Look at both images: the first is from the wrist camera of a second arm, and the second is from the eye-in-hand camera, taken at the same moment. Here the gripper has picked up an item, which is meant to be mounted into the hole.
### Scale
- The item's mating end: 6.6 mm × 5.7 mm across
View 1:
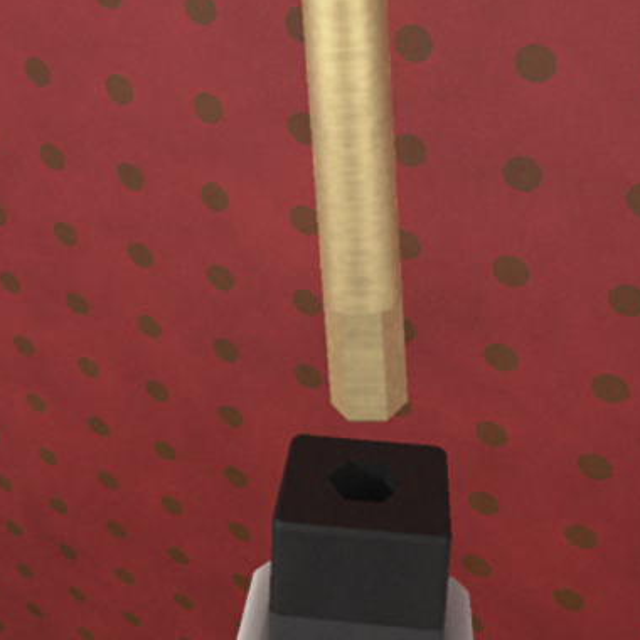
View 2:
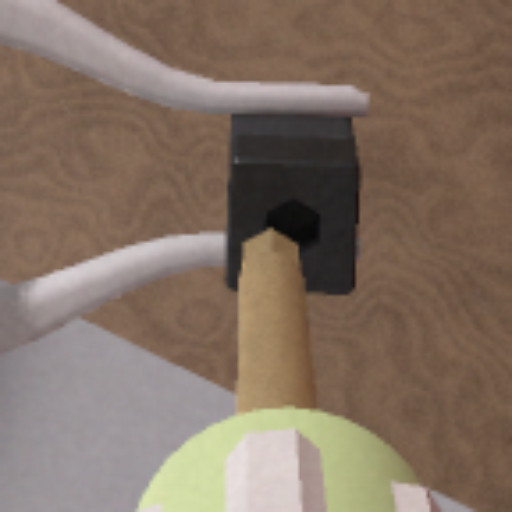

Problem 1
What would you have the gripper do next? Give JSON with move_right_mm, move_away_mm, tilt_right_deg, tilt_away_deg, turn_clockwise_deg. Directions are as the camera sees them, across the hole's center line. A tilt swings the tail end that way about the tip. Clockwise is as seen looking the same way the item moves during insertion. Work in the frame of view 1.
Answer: {"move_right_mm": 0.0, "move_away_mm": 2.6, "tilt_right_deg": 6, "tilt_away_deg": 0, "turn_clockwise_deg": 0}
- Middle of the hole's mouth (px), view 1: (365, 481)
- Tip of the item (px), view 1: (369, 406)
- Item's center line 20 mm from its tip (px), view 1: (355, 182)
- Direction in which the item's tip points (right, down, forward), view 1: [0.06, 0.97, 0.22]
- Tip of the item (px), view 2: (269, 258)
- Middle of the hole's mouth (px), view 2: (292, 228)
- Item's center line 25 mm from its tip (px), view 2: (273, 330)
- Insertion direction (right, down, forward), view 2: [0.00, -0.18, 0.98]
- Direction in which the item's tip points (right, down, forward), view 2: [0.00, -0.07, 1.00]
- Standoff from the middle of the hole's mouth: 9.0 mm
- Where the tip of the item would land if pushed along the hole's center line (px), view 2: (269, 227)
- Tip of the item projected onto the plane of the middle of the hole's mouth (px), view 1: (364, 498)
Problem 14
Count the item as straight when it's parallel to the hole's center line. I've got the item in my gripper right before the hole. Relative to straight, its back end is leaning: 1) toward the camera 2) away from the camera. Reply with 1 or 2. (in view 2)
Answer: 1
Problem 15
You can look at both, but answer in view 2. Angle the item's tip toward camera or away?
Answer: toward
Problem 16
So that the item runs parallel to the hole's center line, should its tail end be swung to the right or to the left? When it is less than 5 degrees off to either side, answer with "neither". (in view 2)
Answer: neither
